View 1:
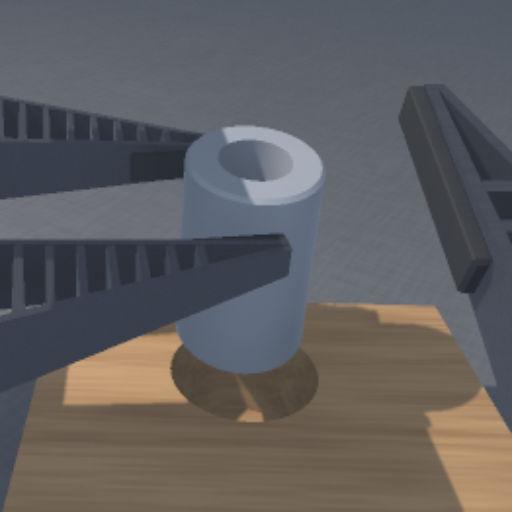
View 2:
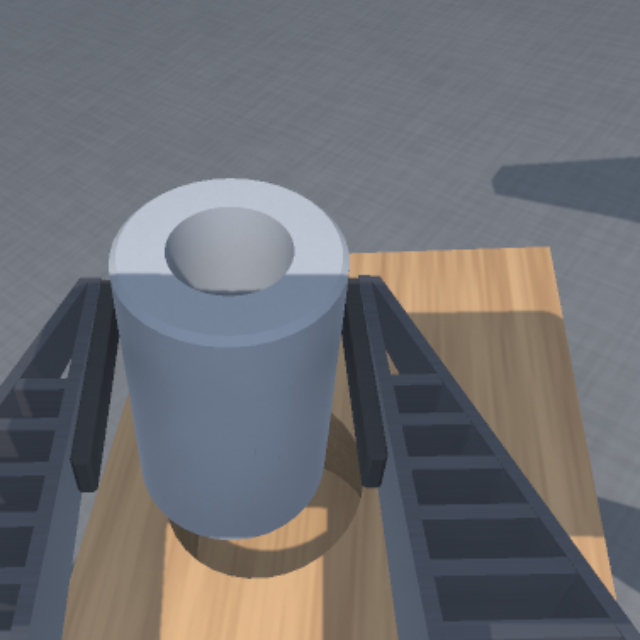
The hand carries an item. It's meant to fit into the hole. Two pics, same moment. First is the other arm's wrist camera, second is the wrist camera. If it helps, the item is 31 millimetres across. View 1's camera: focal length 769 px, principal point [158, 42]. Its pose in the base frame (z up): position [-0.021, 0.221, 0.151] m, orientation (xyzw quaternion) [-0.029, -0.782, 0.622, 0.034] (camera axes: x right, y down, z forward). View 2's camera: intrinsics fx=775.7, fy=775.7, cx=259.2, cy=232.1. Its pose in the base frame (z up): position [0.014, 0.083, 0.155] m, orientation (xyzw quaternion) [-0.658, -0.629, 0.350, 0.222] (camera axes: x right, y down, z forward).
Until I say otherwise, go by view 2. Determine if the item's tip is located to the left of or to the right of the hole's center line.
Left
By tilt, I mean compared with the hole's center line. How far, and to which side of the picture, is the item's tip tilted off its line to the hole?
11° to the left
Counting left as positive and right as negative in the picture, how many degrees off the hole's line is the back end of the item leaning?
-11°
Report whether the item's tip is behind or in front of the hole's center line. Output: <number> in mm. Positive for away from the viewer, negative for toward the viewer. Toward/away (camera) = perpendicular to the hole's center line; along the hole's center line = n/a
0
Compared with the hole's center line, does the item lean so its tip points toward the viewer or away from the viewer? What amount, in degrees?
Away, 4°
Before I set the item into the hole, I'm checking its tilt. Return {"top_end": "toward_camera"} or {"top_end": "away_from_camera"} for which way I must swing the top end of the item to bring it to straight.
{"top_end": "away_from_camera"}
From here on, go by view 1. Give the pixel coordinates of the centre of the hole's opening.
[243, 370]
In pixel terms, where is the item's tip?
[238, 323]
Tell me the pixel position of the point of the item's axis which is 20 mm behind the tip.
[245, 258]
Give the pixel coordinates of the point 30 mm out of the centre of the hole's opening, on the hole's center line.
[249, 258]
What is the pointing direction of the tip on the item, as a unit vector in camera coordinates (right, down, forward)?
[-0.04, 0.91, 0.41]
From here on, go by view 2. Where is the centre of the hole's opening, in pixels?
[262, 477]
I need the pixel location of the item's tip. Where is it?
[232, 451]
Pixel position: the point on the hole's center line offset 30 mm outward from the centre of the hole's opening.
[227, 375]
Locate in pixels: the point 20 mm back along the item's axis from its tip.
[231, 379]
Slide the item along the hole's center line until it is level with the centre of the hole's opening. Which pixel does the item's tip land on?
[245, 485]
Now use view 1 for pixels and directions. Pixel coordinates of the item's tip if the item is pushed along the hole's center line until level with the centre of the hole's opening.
[236, 362]
